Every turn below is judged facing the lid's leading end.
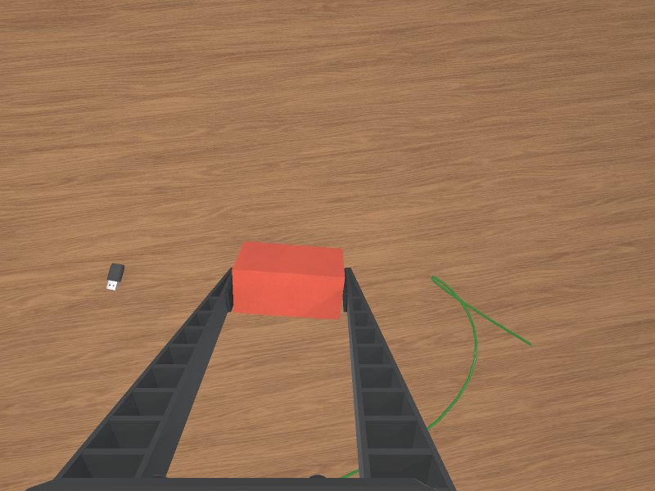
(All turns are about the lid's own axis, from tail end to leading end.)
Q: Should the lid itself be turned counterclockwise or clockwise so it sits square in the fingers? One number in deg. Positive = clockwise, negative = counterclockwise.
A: 5
